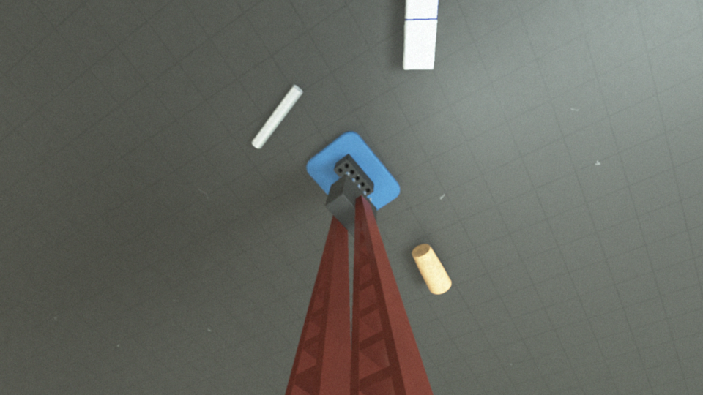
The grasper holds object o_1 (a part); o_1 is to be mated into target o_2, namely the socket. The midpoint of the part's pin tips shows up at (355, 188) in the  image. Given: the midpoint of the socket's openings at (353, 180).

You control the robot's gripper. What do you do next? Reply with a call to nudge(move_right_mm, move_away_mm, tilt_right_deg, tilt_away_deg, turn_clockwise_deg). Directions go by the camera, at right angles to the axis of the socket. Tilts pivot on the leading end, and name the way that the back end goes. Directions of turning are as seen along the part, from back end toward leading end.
nudge(-1.5, 0.2, 0, 0, 0)
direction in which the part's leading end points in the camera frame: [0.07, -0.45, 0.89]
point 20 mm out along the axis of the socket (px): (351, 195)
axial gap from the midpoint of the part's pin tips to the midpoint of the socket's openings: 11 mm
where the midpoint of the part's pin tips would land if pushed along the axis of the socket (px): (356, 180)
